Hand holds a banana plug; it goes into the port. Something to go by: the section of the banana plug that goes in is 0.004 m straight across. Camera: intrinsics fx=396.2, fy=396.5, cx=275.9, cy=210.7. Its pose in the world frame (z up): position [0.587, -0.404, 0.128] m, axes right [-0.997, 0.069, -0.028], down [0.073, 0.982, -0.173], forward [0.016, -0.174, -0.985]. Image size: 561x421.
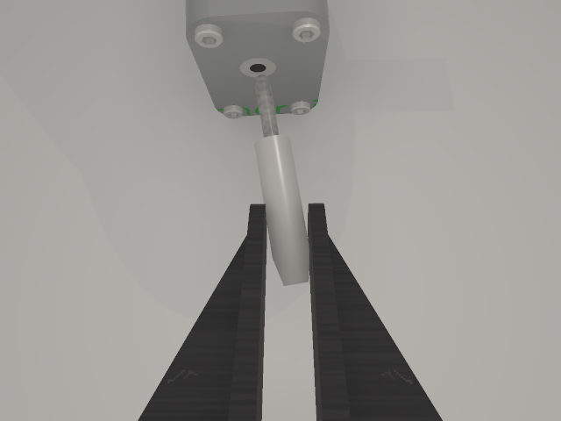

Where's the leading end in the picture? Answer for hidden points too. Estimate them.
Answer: (261, 77)

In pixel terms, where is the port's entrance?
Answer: (257, 68)

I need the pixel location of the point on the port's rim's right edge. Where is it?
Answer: (266, 67)

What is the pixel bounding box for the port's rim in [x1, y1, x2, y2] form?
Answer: [249, 63, 266, 72]

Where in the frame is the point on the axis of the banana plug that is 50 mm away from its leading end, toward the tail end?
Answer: (293, 266)

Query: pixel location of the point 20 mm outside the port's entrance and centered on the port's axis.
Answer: (261, 140)

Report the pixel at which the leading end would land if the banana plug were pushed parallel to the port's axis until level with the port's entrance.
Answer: (261, 69)

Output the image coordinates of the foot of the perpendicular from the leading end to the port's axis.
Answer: (258, 76)

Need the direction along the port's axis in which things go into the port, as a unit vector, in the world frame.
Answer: [-0.02, -1.00, 0.00]

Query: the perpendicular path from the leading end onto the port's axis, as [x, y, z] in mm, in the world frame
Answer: [0.8, 0.0, 0.9]

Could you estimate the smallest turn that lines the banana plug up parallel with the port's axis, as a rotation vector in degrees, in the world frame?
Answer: [0, 0, -7]

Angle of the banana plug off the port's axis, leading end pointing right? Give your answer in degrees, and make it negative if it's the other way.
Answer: -6.5

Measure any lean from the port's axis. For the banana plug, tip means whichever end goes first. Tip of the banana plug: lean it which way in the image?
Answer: Right

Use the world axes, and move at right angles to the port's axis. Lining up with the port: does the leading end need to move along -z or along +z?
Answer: +z

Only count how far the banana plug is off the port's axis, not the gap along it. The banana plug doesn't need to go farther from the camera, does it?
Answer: No, it doesn't.

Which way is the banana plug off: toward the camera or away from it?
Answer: Away from the camera, 0.9 mm.

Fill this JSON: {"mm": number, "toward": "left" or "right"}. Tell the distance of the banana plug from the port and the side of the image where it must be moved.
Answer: {"mm": 0.8, "toward": "left"}
